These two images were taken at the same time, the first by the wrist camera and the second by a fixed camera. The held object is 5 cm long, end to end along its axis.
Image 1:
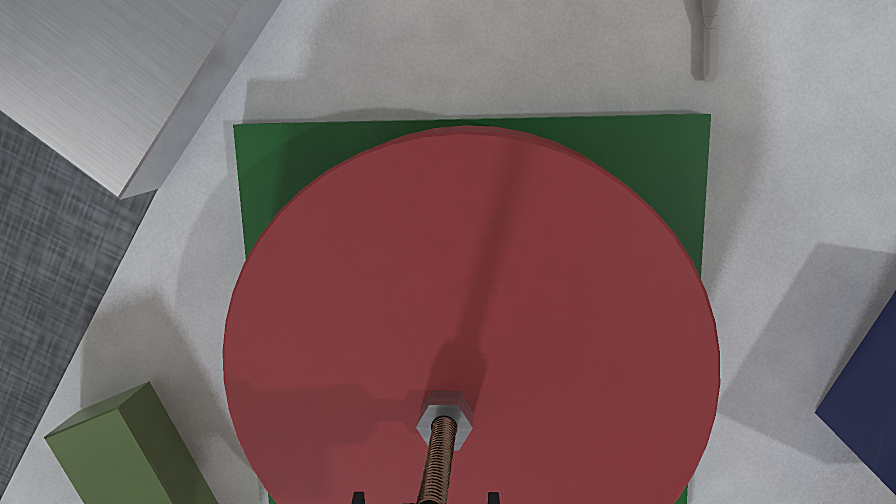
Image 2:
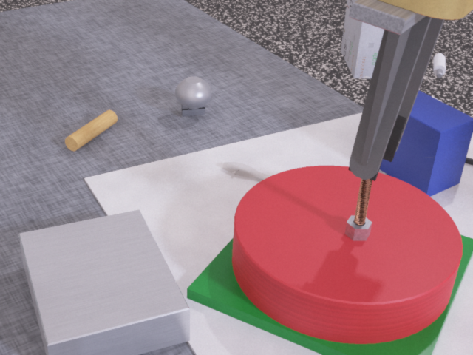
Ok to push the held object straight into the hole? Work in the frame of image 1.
Yes. It's lined up and straight, so guide it straight in.
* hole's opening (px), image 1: [444, 427]
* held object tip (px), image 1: [444, 427]
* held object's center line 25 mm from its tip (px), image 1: [434, 485]
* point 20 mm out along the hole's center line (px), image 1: [436, 472]
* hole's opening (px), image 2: [359, 222]
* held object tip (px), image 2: [359, 221]
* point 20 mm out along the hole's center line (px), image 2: [364, 191]
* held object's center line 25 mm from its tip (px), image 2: [366, 182]
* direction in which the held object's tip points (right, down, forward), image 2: [-0.04, 0.83, 0.55]
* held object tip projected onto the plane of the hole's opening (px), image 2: [359, 222]
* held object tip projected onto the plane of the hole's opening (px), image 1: [444, 427]
